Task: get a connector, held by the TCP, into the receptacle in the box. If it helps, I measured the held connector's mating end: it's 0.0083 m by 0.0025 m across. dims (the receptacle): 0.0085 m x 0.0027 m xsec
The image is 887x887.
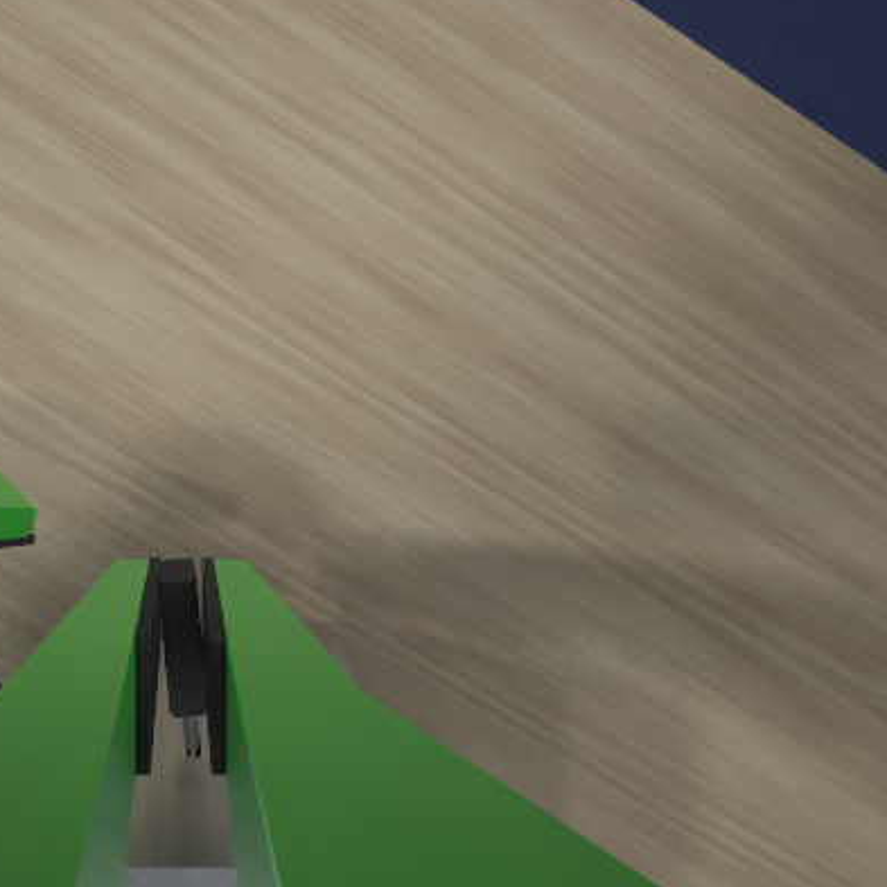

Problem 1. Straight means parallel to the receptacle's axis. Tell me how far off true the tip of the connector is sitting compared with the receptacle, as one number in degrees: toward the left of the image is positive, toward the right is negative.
-5°
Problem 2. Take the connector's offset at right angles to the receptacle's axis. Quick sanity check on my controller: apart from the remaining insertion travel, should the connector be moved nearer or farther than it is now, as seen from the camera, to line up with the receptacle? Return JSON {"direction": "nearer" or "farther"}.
{"direction": "farther"}
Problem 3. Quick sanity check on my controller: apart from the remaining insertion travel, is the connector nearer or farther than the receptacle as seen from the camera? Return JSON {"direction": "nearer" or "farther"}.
{"direction": "nearer"}
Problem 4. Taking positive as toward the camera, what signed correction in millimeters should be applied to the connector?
-3.5 mm
